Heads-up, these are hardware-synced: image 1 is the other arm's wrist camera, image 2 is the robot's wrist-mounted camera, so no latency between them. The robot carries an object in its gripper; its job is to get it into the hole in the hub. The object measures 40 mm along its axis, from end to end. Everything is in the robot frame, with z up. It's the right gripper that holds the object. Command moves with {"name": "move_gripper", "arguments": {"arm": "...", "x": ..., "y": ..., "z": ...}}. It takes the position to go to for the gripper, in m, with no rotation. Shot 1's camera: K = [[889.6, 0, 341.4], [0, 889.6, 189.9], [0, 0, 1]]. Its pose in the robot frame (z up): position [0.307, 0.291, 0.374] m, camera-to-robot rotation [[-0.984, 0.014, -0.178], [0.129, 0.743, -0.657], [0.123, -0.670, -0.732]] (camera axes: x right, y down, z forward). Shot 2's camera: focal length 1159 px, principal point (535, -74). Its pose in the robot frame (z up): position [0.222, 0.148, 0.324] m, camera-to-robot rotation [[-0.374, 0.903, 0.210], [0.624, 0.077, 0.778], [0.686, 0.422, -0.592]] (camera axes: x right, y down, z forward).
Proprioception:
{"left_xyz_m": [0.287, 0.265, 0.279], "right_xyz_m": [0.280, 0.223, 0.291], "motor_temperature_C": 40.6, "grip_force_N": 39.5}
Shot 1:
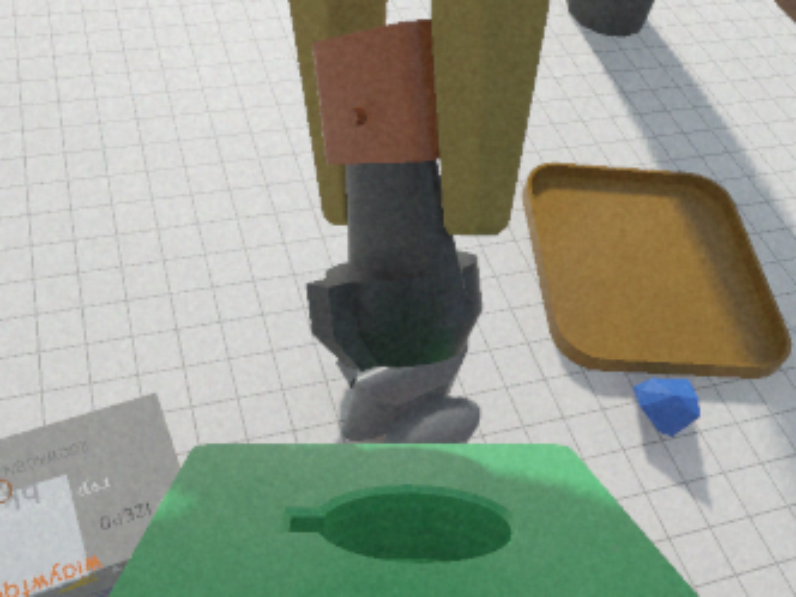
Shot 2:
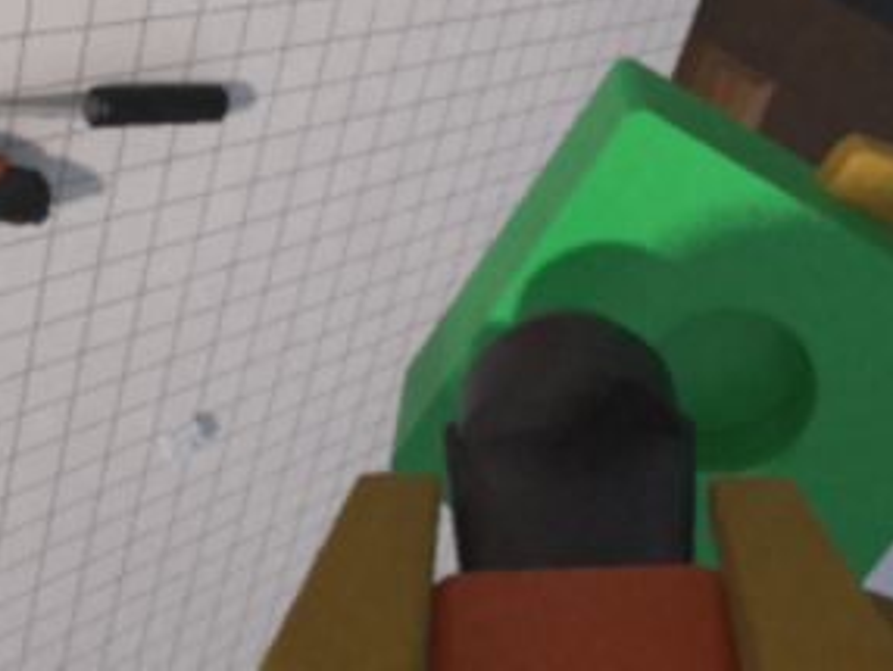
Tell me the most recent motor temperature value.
40.6 C
